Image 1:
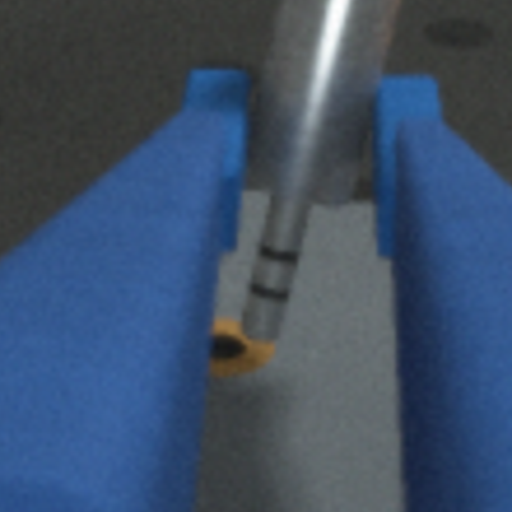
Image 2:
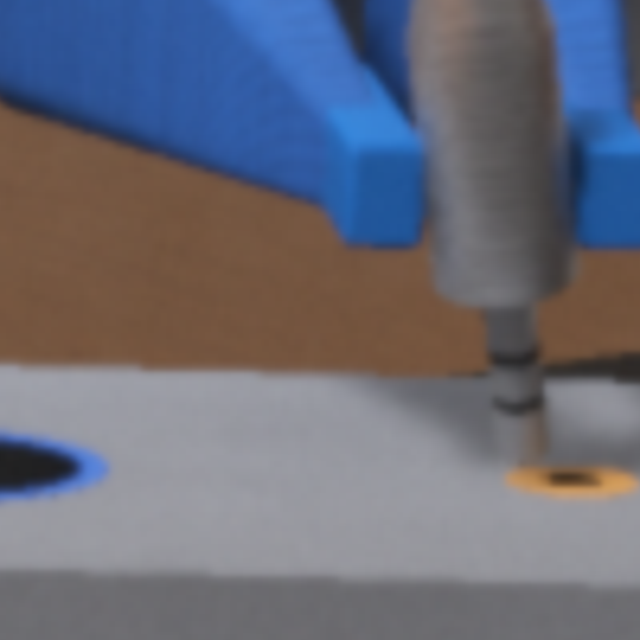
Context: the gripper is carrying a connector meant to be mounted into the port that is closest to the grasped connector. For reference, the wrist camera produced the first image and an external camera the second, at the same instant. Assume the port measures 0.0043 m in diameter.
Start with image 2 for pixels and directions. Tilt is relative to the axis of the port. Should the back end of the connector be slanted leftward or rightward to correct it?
It should be slanted rightward.
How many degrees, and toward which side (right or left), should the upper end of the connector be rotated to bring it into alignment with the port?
7° to the right
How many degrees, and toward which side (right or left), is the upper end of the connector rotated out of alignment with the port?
7° to the left
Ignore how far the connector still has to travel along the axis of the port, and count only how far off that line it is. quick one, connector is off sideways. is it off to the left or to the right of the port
to the left
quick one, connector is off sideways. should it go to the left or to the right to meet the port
to the right
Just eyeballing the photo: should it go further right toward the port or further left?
It should go further right.
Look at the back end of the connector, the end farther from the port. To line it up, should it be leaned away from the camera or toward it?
Away
